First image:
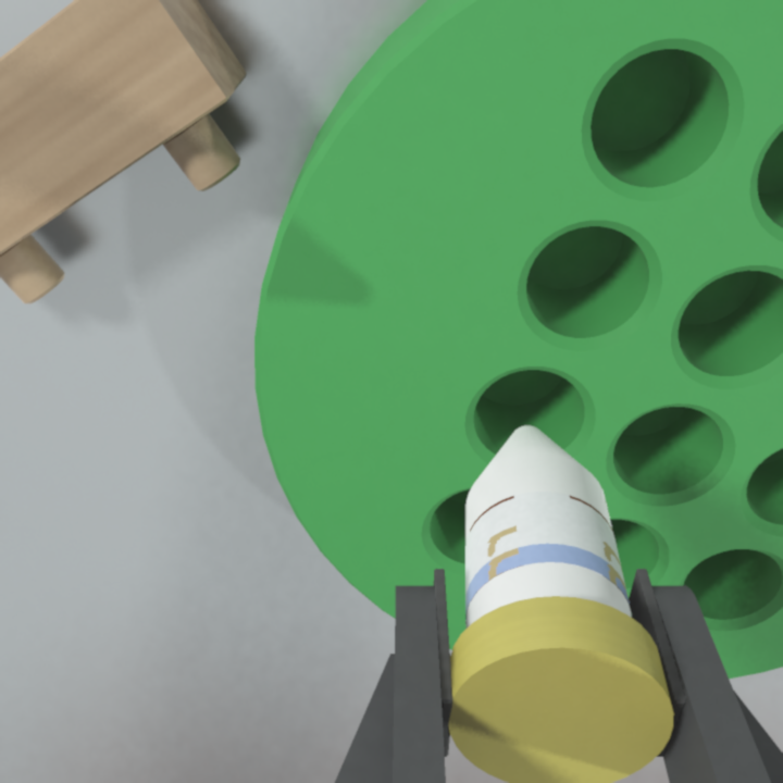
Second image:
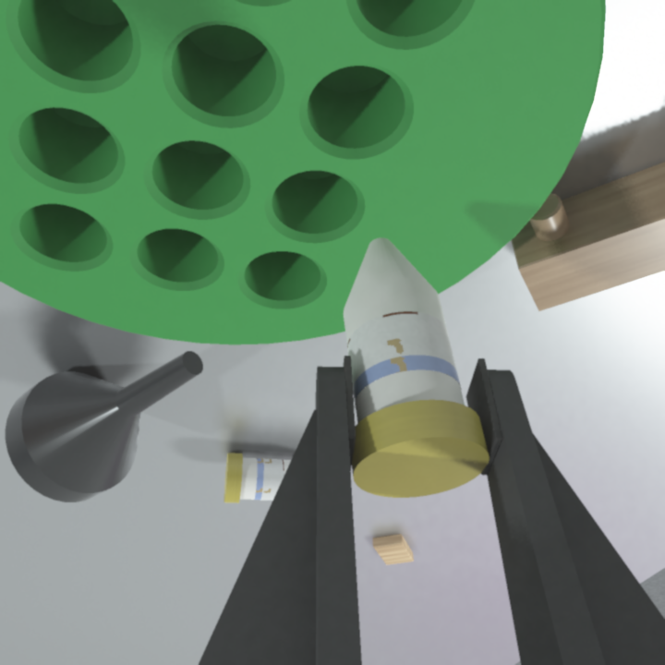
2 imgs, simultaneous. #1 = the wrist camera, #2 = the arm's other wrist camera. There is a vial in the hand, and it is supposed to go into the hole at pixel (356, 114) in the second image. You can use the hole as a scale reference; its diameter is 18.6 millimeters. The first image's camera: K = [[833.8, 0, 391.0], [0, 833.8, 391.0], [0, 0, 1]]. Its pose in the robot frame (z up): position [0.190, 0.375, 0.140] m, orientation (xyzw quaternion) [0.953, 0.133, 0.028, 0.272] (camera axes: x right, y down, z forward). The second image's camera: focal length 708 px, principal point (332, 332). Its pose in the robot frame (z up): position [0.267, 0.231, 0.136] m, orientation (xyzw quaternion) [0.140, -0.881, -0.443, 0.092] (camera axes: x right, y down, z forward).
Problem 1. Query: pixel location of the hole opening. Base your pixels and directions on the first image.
(530, 422)

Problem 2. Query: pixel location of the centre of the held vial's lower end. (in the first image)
(527, 438)

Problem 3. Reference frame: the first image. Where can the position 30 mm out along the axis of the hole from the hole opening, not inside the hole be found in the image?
(557, 545)

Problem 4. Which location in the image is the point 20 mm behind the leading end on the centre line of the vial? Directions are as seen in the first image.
(538, 537)

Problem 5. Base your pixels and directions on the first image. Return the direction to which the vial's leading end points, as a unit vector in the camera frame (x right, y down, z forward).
[0.07, -0.53, 0.85]

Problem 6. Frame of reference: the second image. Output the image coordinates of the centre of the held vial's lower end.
(380, 245)

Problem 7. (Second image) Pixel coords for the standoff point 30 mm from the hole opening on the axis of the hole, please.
(367, 229)

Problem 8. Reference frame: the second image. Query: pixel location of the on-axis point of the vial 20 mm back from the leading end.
(396, 333)

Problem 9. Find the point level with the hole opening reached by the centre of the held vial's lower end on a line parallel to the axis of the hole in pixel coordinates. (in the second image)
(371, 165)

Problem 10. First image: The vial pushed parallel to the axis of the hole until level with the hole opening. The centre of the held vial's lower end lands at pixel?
(510, 358)

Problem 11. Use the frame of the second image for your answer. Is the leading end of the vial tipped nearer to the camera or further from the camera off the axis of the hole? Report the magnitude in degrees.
0 deg

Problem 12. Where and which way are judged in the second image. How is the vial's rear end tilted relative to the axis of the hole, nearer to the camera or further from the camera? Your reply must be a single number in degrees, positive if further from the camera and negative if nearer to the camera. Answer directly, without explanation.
0

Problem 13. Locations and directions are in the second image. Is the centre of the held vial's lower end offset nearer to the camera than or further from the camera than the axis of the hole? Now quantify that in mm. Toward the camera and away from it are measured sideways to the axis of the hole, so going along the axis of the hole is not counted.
12.8 mm further

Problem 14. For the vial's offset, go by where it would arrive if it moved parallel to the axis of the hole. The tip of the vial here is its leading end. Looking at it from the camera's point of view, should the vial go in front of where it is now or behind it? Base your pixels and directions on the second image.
front

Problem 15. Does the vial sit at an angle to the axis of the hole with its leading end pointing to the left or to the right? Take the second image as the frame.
left

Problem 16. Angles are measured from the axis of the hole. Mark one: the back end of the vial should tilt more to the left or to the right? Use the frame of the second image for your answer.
left

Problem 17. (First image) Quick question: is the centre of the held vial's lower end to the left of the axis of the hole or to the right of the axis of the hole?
left

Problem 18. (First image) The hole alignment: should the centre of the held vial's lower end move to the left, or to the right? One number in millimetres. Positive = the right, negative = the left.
0.9
